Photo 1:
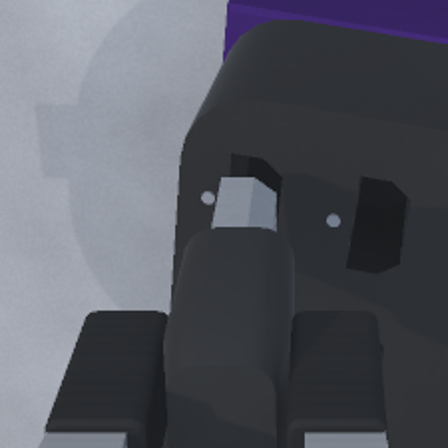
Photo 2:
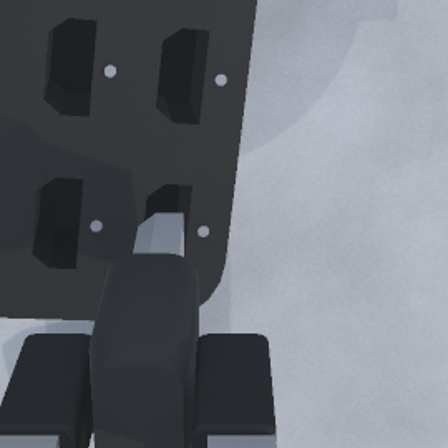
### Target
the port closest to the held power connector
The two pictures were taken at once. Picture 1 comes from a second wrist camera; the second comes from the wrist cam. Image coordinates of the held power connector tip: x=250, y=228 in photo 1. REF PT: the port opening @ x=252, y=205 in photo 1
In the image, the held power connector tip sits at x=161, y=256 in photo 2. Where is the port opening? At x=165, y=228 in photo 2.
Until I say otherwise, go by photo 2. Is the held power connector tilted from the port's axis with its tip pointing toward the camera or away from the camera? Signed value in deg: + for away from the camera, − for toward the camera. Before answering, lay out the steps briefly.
Tip at x=161, y=256
30 mm back along its center line: x=145, y=376
If it were straight, that would be at x=177, y=356
The difference has a component of 14.8 px away from the camera
At about 6.84 px/mm, that's 14.8 / 6.84 = 2.2 mm
Its rear end leans asin(2.2 / 30) = 4° that way, so its tip points toward the camera
So: -4
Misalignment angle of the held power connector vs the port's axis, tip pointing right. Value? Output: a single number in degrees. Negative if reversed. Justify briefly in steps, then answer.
Tip at x=161, y=256
30 mm back along its center line: x=145, y=376
If it were straight, that would be at x=177, y=356
The difference has a component of 35.1 px left
At about 7.68 px/mm, that's 35.1 / 7.68 = 4.6 mm
Its rear end leans asin(4.6 / 30) = 9° that way, so its tip points right
So: +9
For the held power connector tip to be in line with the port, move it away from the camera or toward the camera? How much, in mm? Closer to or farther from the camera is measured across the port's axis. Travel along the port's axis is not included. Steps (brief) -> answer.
Photo 2: tip at x=161, y=256, port at x=165, y=228
Photo 1: tip at x=250, y=228, port at x=252, y=205
Let g be the gap along the axis, d the offset away from photo 2's camera, and s the offset to the right in photo 2
s ≈ -1.4 mm
In photo 2 it looks 4.2 mm out along the axis: 0.4 g + 0.91 d + 0.01 s = 4.2
In photo 1 it looks 3.1 mm out along the axis: 0.61 g - 0.72 d + 0.35 s = 3.1
Solving: g = 7.5 mm, d = 1.3 mm
So: 1.3 mm toward
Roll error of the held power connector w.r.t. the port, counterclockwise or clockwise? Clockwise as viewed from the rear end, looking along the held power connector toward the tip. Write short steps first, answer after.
Across its tip, its midline runs from x=139, y=256 to x=184, y=256
Matched to the port, that would run from x=139, y=253 to x=184, y=258
So it's rolled about 7° counterclockwise
So: Counterclockwise
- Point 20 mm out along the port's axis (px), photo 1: x=220, y=296
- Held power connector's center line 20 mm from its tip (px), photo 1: x=238, y=318
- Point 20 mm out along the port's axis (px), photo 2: x=175, y=282
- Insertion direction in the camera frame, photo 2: [-0.14, -0.19, 0.97]
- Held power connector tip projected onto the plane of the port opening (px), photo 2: x=158, y=237
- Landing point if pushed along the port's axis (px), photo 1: x=260, y=197
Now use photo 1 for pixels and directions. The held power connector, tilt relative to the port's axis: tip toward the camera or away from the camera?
Away
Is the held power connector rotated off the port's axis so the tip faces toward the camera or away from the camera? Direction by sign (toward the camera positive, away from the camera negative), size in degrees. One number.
-8
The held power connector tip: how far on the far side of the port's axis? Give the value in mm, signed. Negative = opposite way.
-1.8
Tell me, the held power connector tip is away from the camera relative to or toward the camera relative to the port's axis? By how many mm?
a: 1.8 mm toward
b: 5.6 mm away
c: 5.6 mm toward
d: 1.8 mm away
a
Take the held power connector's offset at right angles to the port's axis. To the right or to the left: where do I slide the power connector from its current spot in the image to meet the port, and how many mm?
To the left, 0.7 mm
